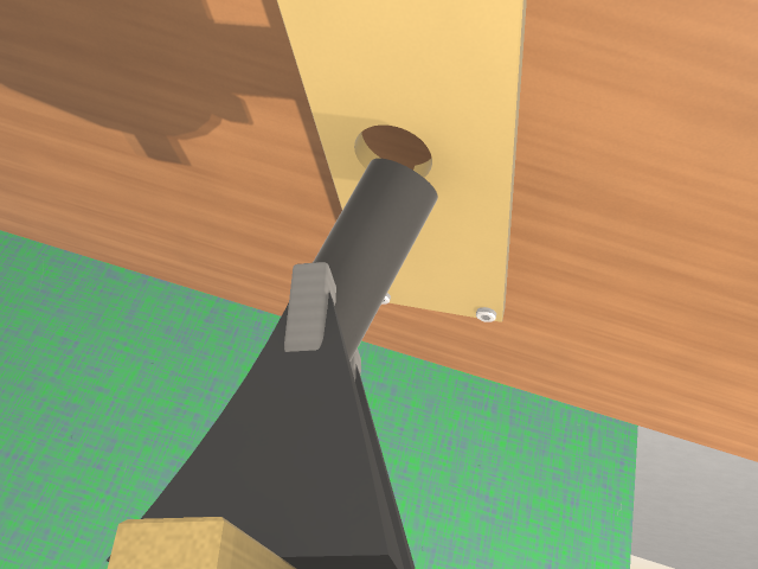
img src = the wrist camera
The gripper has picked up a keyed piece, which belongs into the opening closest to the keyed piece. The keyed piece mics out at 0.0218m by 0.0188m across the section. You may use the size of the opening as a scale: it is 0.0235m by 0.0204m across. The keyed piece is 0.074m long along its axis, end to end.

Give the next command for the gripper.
Tilt the keyed piece's back end 10° right and 18° closer to the camera, pivoting on its tip. Move the keyed piece 5 mm left and 1 mm farther from the camera. Then guide it straight in.
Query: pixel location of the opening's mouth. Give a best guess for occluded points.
(392, 155)
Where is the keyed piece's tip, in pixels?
(403, 181)
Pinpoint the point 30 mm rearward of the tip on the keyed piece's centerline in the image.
(344, 287)
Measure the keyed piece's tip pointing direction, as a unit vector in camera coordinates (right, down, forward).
[0.47, -0.86, 0.18]
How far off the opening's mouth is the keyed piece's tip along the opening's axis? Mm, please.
8 mm
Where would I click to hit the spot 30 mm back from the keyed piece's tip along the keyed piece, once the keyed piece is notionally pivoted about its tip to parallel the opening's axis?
(369, 283)
